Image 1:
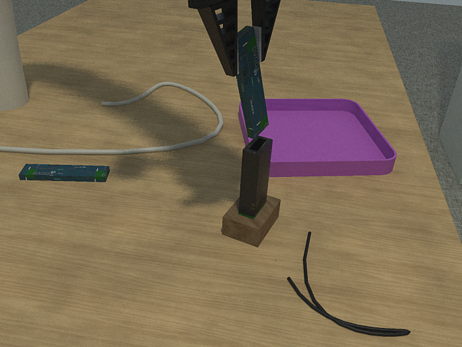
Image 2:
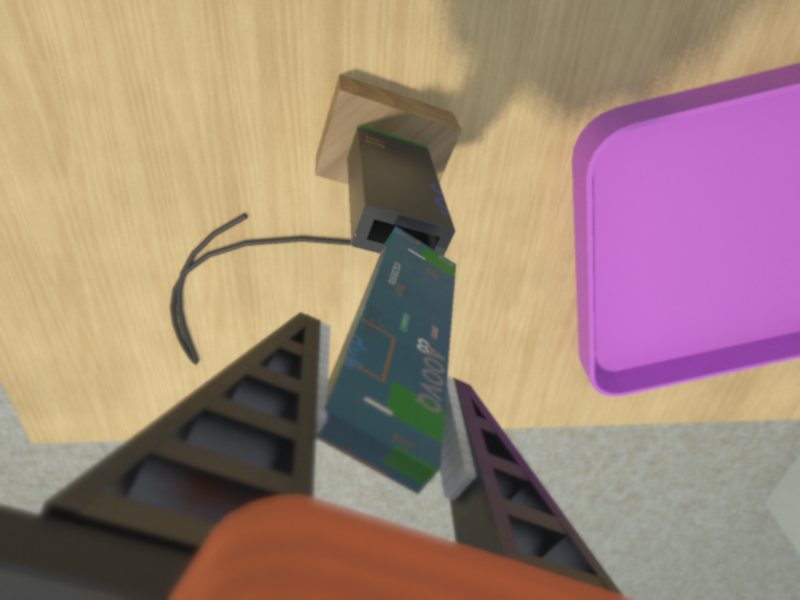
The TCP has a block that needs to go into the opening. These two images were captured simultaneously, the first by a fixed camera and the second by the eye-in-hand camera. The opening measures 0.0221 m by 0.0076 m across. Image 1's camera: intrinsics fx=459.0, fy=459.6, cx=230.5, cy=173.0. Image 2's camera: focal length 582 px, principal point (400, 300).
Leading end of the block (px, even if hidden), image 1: (258, 131)
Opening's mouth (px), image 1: (258, 144)
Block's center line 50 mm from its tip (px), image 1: (249, 80)
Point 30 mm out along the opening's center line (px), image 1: (260, 112)
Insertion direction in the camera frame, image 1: [-0.04, 0.84, 0.55]
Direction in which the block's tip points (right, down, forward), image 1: [0.18, 0.71, 0.68]
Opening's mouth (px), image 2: (403, 238)
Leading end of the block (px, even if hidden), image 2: (420, 253)
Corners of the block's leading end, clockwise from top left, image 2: (396, 228), (454, 263), (443, 278), (386, 243)
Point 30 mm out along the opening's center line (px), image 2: (414, 294)
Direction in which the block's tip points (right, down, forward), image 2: [0.12, -0.43, 0.90]
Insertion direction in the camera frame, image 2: [-0.09, -0.60, 0.80]
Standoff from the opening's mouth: 10.5 mm
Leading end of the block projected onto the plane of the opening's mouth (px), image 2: (416, 235)
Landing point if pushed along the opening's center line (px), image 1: (257, 142)

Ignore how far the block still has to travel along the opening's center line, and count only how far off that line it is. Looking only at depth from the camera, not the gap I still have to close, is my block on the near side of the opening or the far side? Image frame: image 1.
It's on the far side.

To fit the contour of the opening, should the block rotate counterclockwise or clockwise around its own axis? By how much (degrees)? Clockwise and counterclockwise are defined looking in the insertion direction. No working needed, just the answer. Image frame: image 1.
Counterclockwise, 11°

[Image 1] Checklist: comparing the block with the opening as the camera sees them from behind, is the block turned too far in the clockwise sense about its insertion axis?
Yes

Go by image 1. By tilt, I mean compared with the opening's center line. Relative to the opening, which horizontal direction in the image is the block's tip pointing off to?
Right

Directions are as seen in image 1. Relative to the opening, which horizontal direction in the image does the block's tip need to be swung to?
Left

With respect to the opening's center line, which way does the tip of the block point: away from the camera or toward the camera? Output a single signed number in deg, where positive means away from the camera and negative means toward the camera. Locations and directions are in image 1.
+12

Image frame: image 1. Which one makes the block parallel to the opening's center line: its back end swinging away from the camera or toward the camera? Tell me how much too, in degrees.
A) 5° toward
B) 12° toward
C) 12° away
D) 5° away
C
